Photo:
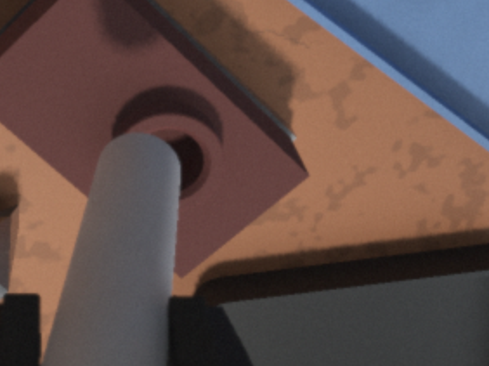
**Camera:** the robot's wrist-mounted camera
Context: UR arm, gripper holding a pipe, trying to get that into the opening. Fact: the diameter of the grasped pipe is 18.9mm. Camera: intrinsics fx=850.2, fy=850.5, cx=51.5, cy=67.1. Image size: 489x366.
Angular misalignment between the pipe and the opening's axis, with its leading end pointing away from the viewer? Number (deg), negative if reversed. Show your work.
Leading end at [138, 170]
50 mm back along its center line: [116, 300]
If it were straight, that would be at [155, 311]
The difference has a component of 14.1 px toward the viewer
At about 4.77 px/mm, that's 14.1 / 4.77 = 3.0 mm
Its tail end leans asin(3.0 / 50) = 3° that way, so its leading end points away from the viewer
So: 3
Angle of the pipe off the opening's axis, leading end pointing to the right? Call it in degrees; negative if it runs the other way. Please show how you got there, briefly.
Leading end at [138, 170]
50 mm back along its center line: [116, 300]
If it were straight, that would be at [155, 311]
The difference has a component of 36.9 px to the left
At about 5.78 px/mm, that's 36.9 / 5.78 = 6.4 mm
Its tail end leans asin(6.4 / 50) = 7° that way, so its leading end points to the right
So: 7
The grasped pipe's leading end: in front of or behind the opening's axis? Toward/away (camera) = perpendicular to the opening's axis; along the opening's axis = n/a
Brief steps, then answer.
Leading end at [138, 170], opening at [168, 164]
Gap along the axis ≈ 28.9 mm
Pushed straight in, it lands at [132, 116]
Its miss has a component of 53.2 px toward the viewer
Scale that way ≈ 3.41 px/mm
Offset = 53.2 / 3.41 = 15.6 mm
So: in front
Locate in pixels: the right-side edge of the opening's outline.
[204, 159]
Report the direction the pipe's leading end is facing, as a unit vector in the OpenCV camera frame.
[0.17, -0.34, 0.93]
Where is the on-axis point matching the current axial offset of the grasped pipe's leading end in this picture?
[179, 224]
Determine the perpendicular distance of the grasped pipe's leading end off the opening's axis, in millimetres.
17.2
